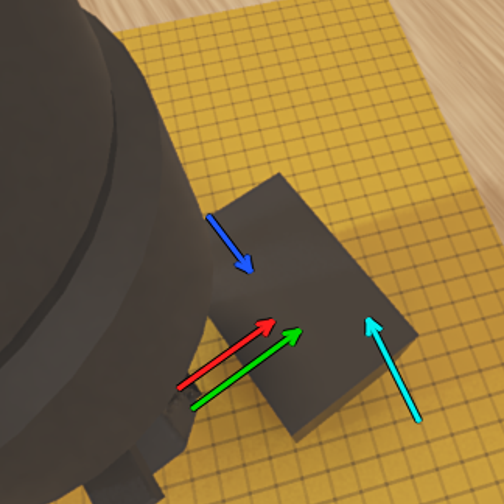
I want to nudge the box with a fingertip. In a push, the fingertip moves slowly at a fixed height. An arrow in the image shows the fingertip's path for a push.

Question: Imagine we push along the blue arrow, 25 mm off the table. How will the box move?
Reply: It slides along with almost no turn.
